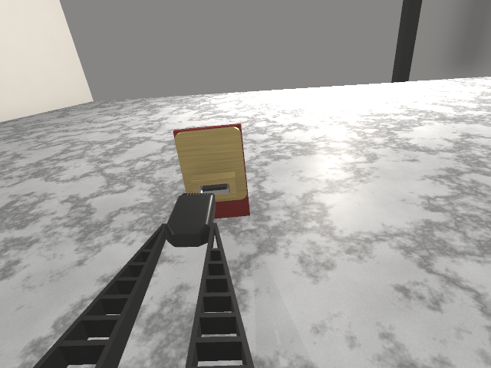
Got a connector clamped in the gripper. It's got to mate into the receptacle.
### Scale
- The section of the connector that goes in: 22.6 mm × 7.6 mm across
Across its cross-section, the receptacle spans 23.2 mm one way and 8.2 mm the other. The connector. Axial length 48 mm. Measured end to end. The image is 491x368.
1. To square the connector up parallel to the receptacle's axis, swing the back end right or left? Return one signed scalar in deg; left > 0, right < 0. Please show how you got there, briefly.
Tip at [198, 197]
30 mm back along its center line: [191, 221]
If it were straight, that would be at [191, 221]
The difference has a component of 0.0 px right
At about 1.71 px/mm, that's 0.0 / 1.71 = 0.0 mm
Its back end leans asin(0.0 / 30) = 0° that way
So: 0
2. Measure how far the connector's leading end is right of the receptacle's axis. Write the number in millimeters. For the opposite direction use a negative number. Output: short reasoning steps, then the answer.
Tip at [198, 197], receptacle at [214, 189]
Gap along the axis ≈ 11.9 mm
Pushed straight in, it lands at [200, 190]
Its miss has a component of 13.0 px left
Scale that way ≈ 1.37 px/mm
Offset = 13.0 / 1.37 = 9.5 mm
So: -9.5
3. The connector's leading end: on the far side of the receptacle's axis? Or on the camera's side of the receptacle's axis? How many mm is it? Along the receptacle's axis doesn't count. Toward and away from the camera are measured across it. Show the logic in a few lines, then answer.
Tip at [198, 197], receptacle at [214, 189]
Gap along the axis ≈ 11.9 mm
Pushed straight in, it lands at [200, 190]
Its miss has a component of 3.5 px away from the camera
Scale that way ≈ 1.2 px/mm
Offset = 3.5 / 1.2 = 2.9 mm
So: 2.9 mm to the far side
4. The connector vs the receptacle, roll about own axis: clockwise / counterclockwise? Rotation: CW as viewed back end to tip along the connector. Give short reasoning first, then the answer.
Across its tip, its midline runs from [182, 197] to [214, 197]
Matched to the receptacle, that would run from [182, 199] to [214, 196]
So it's rolled about 5° clockwise
So: Clockwise
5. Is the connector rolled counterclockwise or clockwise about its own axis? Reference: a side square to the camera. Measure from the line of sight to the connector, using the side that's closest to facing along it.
Counterclockwise
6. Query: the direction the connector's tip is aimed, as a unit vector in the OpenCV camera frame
[-0.03, -0.44, 0.90]
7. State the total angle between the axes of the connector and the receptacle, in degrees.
0
